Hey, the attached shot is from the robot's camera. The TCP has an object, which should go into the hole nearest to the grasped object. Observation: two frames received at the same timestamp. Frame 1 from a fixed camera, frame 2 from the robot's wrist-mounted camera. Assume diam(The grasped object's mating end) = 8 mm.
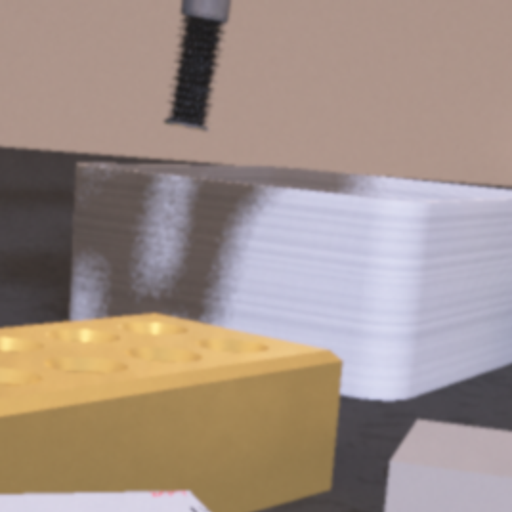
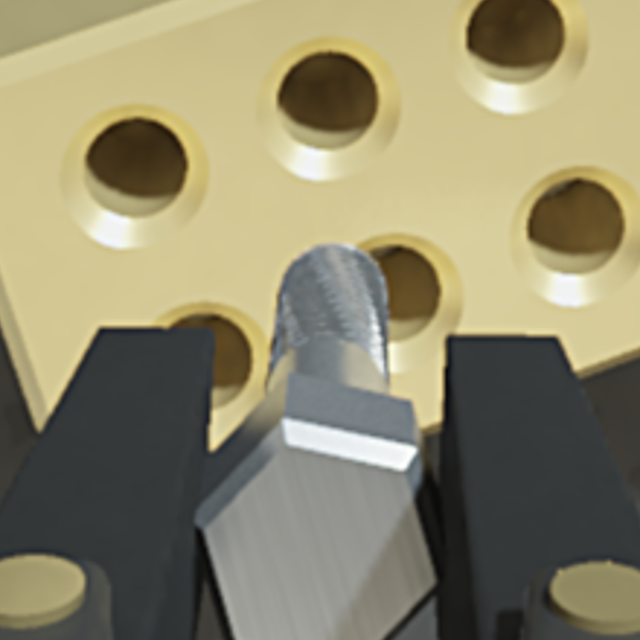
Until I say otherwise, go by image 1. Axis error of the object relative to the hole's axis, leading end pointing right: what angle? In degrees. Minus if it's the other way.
-6

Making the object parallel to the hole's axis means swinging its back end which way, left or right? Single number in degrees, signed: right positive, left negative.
-6

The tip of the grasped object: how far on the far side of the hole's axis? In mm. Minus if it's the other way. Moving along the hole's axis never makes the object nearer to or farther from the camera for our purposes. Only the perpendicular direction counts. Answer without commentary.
2

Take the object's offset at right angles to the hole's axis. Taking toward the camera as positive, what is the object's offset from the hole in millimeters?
-2 mm
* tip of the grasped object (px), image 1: (186, 127)
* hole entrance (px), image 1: (163, 354)
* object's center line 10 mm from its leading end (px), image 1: (196, 63)
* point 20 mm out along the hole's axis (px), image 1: (171, 234)
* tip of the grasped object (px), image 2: (331, 294)
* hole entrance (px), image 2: (329, 107)
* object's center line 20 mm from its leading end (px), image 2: (326, 419)
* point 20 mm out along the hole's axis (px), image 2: (344, 192)
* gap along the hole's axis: 37 mm
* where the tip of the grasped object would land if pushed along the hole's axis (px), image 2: (306, 115)
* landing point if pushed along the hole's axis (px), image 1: (172, 353)

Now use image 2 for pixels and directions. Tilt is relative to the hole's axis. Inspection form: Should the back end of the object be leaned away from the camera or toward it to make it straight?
The back end should be leaned 4° away from the camera.

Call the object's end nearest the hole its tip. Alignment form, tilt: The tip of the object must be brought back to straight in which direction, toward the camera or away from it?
The tip must be brought back 4° toward the camera.
